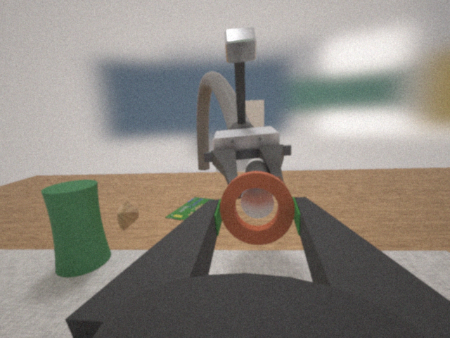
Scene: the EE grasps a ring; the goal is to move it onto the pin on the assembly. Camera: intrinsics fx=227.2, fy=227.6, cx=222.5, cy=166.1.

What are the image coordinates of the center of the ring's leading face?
(256,205)

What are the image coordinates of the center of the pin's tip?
(257,203)

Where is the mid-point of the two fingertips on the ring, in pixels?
(256,206)

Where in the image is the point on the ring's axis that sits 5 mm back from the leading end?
(256,208)

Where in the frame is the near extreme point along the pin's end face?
(257,187)

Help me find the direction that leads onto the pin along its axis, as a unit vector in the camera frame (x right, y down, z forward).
[0.14, -0.21, 0.97]

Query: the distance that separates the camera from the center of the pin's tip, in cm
16.0 cm

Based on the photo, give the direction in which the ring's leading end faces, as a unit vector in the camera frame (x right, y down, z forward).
[0.15, -0.11, 0.98]

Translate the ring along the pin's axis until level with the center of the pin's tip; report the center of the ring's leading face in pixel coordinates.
(256,193)

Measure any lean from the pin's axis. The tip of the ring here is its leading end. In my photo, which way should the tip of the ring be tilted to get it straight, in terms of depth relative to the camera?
Toward the camera

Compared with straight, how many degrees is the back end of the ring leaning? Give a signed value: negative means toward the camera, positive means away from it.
-6°

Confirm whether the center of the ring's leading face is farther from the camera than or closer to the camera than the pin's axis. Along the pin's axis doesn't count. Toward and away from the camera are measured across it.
Closer
